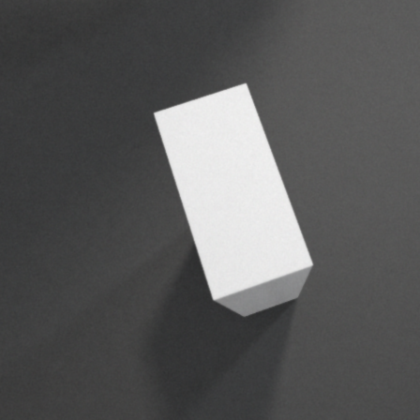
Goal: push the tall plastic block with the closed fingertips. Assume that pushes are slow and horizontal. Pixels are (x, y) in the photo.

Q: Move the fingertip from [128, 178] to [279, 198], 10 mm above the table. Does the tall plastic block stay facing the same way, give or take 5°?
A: No.
